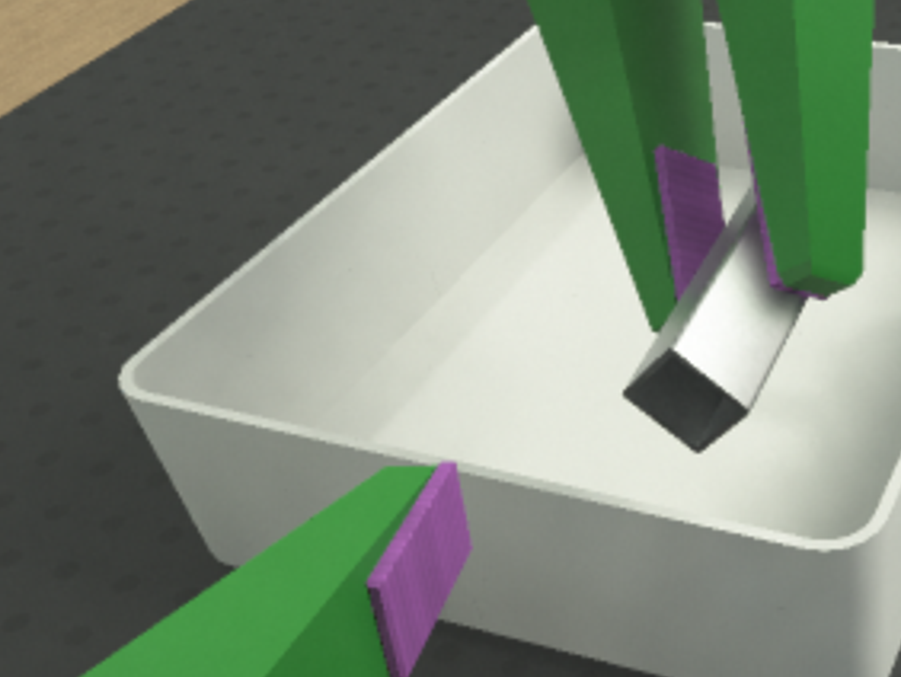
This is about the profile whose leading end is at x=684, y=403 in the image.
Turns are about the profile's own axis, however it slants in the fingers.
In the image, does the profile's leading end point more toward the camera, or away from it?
Toward
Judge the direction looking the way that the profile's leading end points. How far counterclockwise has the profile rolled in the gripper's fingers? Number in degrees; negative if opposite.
-15
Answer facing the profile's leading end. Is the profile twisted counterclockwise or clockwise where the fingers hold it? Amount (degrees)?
Counterclockwise, 15°
